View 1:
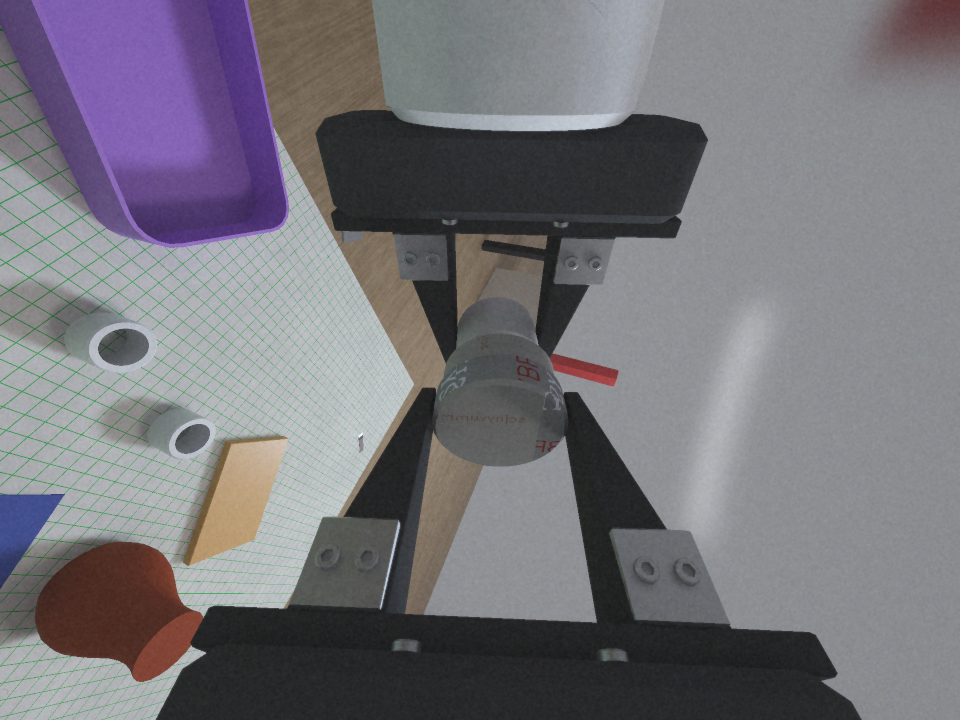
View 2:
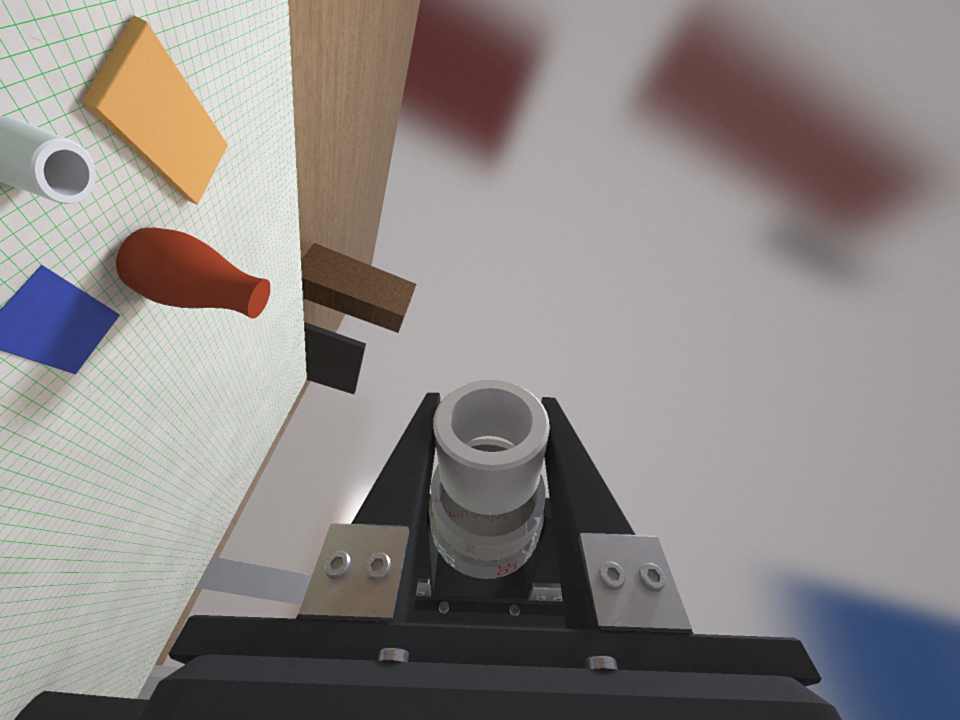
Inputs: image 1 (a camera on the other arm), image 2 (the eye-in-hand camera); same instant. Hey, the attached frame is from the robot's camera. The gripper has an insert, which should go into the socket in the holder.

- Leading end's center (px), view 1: [498, 365]
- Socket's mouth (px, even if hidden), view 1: [498, 377]
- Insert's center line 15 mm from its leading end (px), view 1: [496, 342]
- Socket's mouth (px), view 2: [488, 485]
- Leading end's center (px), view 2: [489, 465]
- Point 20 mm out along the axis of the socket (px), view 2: [491, 452]
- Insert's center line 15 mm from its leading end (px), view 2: [490, 438]
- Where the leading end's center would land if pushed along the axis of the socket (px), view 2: [488, 479]
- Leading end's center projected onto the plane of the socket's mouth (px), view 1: [498, 381]
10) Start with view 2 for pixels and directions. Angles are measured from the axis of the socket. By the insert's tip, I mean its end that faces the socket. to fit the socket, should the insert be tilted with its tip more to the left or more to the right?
left
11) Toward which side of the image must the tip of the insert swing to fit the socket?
Left
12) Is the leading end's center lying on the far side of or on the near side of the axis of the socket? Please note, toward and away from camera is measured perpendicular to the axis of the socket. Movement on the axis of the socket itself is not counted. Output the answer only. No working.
Far side
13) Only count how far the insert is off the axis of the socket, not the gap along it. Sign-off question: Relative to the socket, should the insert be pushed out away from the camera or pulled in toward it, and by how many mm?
In toward the camera, 2.2 mm
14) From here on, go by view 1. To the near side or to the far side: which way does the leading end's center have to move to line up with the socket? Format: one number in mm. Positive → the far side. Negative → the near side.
-2.2
